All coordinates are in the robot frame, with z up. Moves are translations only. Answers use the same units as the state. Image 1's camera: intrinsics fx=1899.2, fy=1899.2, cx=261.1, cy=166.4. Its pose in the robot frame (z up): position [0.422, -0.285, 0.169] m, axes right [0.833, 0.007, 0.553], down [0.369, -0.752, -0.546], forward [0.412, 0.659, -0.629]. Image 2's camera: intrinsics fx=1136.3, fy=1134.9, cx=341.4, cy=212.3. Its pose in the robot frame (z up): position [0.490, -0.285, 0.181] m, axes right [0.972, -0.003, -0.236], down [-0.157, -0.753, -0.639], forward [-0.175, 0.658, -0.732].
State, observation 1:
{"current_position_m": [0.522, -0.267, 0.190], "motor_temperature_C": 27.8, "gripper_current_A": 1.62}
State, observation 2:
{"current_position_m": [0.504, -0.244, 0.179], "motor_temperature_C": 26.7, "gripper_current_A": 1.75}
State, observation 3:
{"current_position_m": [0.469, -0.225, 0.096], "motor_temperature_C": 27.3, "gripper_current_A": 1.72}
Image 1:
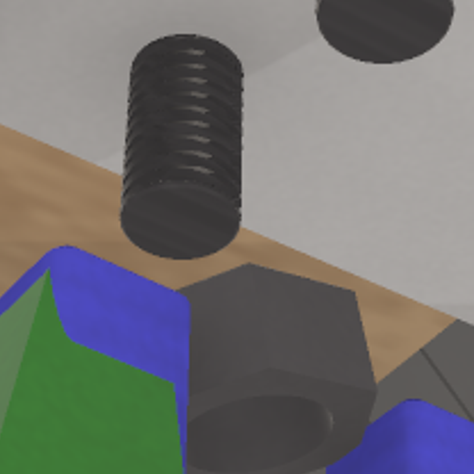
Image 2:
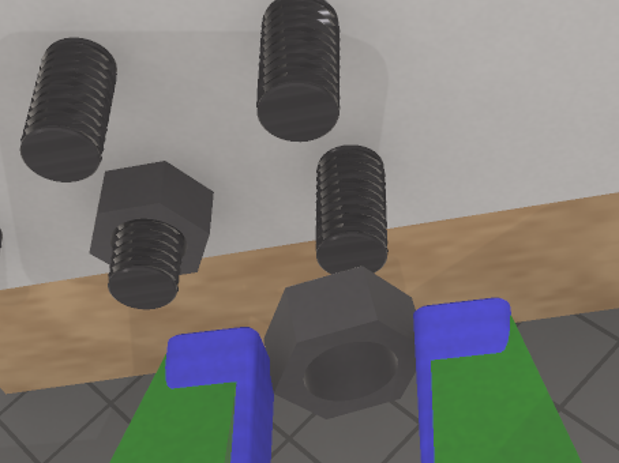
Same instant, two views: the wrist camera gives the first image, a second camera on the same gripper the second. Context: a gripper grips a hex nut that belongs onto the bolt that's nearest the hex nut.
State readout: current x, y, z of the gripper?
[0.469, -0.225, 0.096]
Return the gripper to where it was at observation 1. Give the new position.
[0.522, -0.267, 0.190]
